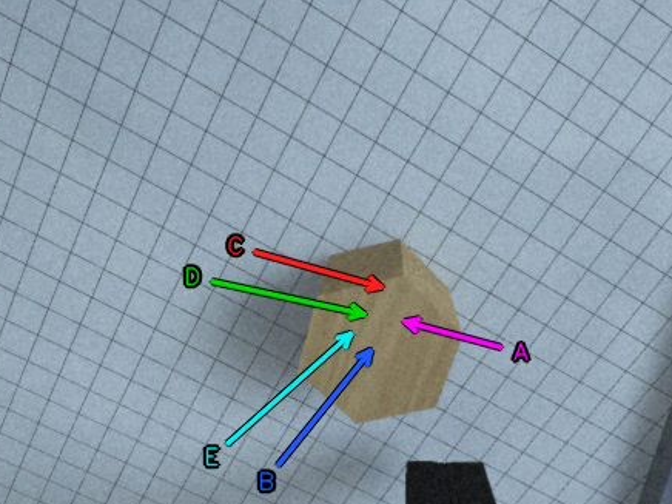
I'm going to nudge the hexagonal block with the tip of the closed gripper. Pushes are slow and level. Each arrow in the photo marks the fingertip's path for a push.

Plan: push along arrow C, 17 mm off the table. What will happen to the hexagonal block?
It slides, and turns clockwise by about 35° (seen from above).
